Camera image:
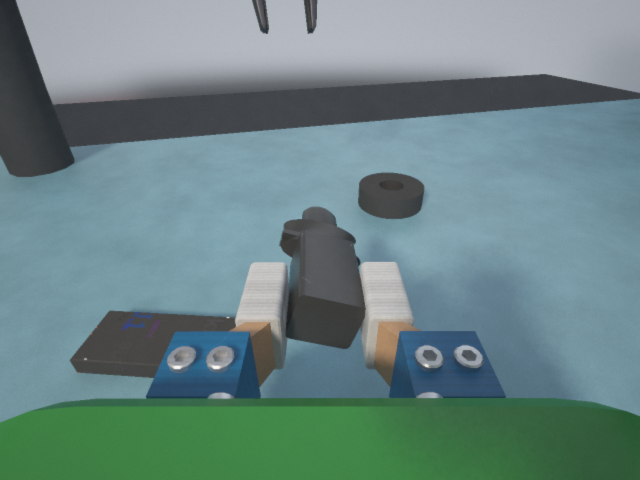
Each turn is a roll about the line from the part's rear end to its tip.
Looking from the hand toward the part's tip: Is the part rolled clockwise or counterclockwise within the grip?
clockwise

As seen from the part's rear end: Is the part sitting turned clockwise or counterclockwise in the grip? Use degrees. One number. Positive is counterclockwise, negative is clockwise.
-18

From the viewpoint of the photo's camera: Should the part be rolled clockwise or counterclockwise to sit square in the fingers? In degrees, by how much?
counterclockwise, 18°

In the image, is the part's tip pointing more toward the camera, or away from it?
away
